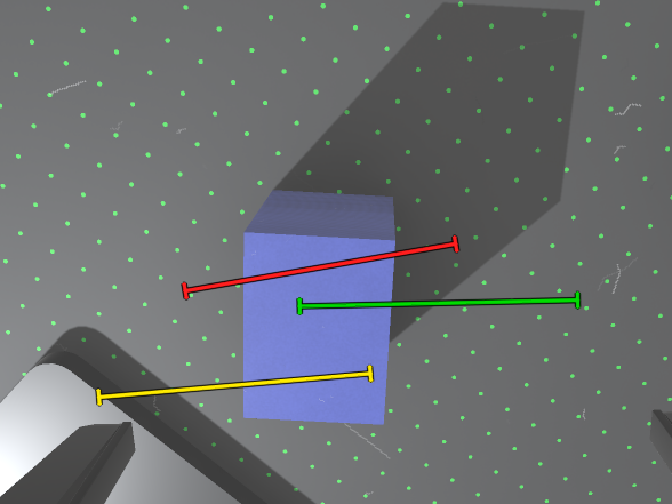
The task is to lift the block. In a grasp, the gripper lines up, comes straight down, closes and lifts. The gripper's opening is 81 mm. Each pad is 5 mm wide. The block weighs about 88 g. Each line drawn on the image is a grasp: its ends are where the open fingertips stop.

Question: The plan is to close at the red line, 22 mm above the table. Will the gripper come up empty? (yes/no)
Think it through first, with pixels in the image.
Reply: Open fingertips: (185, 290) and (455, 243)
Way in: clear.
The fingers overlap it by 27 mm from their tips.
Width at the pads: 39 mm
Once gripped, the pads press on it about 10° from head-on.
Weight: about 88 g
Center of mass: (323, 298), 9 mm horizontally from the middle of where it's gripped
The pads can hold that.
Answer: no
